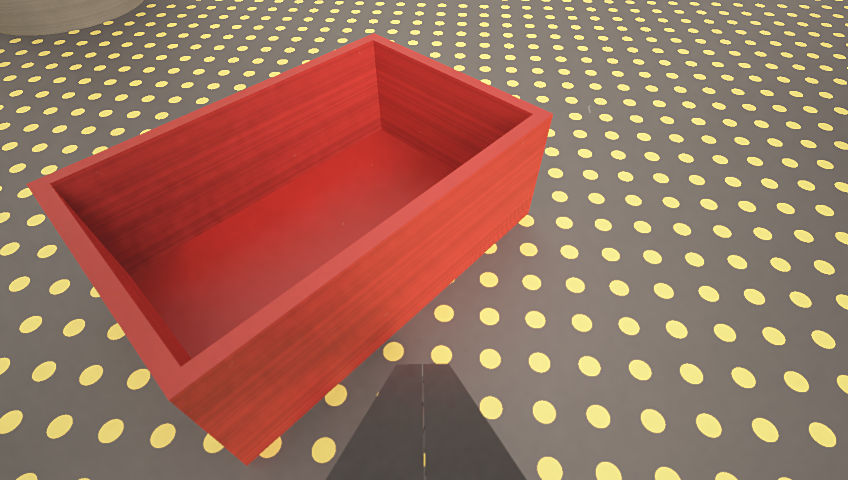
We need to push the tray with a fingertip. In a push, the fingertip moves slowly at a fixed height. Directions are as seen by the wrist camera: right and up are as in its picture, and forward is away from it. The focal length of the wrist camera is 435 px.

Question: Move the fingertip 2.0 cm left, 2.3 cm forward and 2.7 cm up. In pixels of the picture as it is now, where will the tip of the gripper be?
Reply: [354, 256]

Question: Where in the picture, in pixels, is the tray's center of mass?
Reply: [327, 213]

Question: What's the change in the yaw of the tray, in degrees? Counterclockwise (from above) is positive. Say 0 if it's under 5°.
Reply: 0
